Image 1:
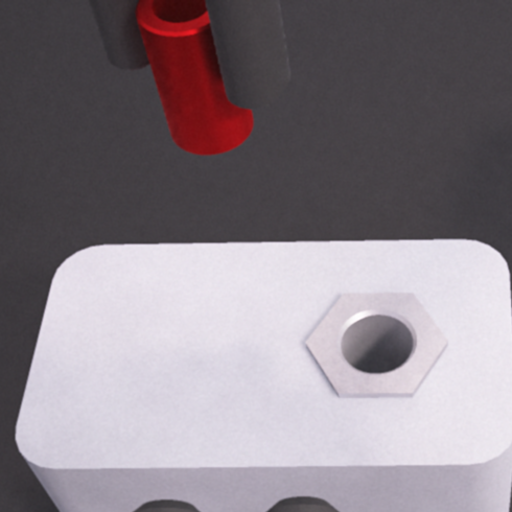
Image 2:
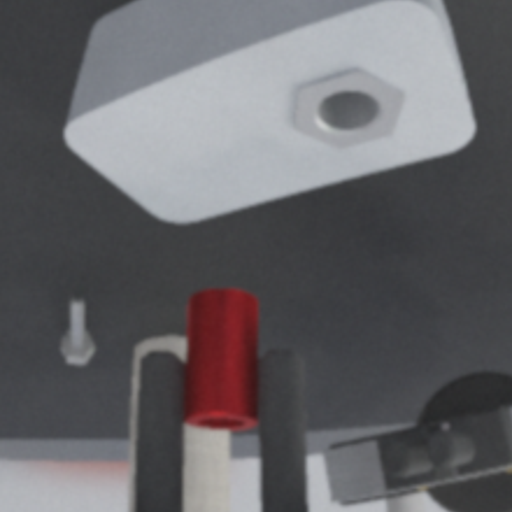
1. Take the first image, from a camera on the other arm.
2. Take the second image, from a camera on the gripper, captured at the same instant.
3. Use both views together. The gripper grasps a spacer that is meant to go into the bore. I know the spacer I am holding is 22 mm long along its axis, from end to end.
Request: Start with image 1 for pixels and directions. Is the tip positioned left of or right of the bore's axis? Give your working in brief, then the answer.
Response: Tip at (212, 125), bore at (376, 341)
Gap along the axis ≈ 44.0 mm
Pushed straight in, it lands at (254, 300)
Its miss has a component of 113.1 px left
Scale that way ≈ 5.35 px/mm
Offset = 113.1 / 5.35 = 21.1 mm
Final answer: Left
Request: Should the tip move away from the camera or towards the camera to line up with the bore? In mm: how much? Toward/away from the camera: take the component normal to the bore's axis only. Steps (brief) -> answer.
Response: Image 1: tip at (212, 125), bore at (376, 341)
Image 2: tip at (223, 303), bore at (348, 113)
Let g be the gap along the axis, d the offset away from image 1's camera, and s the offset to the right in image 1
s ≈ -21.1 mm
In image 1 it looks 36.0 mm out along the axis: 0.59 g + 0.8 d + 0.07 s = 36.0
In image 2 it looks 31.7 mm out along the axis: 0.76 g - 0.57 d - 0.31 s = 31.7
Solving: g = 43.9 mm, d = 14.4 mm
Final answer: Towards, 14.4 mm
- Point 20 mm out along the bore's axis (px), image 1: (370, 271)
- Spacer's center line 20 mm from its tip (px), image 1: (185, 18)
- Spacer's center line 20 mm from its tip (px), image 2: (221, 409)
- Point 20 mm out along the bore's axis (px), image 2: (354, 188)
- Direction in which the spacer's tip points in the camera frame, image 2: [-0.04, -0.90, 0.43]
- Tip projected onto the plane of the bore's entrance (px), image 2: (231, 117)
